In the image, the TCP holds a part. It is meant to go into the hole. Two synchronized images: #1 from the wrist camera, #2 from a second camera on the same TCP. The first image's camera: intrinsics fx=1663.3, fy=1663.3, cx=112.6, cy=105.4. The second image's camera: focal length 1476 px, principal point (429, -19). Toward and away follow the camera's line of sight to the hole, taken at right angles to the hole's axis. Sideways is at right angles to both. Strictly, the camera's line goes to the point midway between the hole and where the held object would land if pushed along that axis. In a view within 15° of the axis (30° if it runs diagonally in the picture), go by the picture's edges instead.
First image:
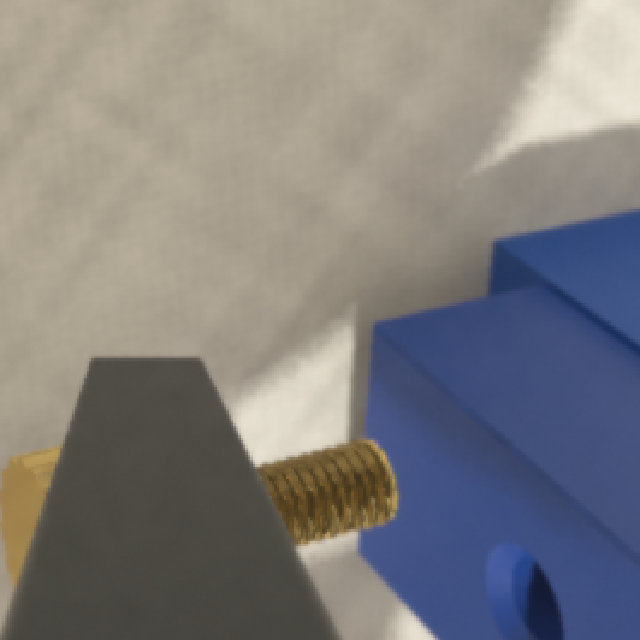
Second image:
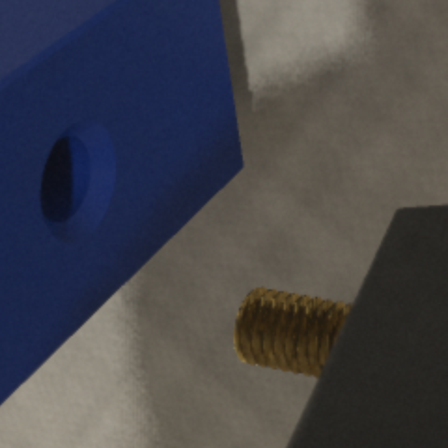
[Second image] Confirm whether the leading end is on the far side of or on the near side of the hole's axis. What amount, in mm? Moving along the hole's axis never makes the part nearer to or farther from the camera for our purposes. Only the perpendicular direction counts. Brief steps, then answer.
The second image: leading end at (251, 324), hole at (79, 181)
The first image: leading end at (376, 479), hole at (523, 606)
Let g be the gap along the axis, d the offset away from the second image's camera, and s the offset downward in the second image
s ≈ 6.9 mm
In the second image it looks 12.4 mm out along the axis: 0.82 g + 0.58 d - 0.03 s = 12.4
In the first image it looks -8.8 mm across the axis (down is positive): -0.99 d - 0.12 s = -8.8
Solving: g = 9.7 mm, d = 8.1 mm
So: 8.1 mm to the far side
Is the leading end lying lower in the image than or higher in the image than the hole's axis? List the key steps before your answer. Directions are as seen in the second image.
Leading end at (251, 324), hole at (79, 181)
Gap along the axis ≈ 9.7 mm
Pushed straight in, it lands at (125, 300)
Its miss has a component of 108.9 px toward the bottom of the picture
Scale that way ≈ 15.75 px/mm
Offset = 108.9 / 15.75 = 6.9 mm
So: Lower
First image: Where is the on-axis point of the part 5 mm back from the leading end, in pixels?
(298, 500)
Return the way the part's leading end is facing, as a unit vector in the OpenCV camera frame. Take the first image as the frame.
[0.92, -0.15, 0.36]
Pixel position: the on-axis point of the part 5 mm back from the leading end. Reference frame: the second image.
(320, 337)
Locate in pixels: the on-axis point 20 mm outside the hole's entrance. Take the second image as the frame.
(365, 226)
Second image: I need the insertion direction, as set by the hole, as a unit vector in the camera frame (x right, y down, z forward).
[-0.92, -0.08, 0.39]
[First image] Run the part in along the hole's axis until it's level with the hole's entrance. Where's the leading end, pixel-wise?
(517, 442)
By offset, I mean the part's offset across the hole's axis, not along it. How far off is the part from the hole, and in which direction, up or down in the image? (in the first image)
9.1 mm up
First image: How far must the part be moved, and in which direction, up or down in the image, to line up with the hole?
9.1 mm down
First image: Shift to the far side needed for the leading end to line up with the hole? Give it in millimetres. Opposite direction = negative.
5.4
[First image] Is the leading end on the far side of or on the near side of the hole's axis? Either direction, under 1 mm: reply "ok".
Near side
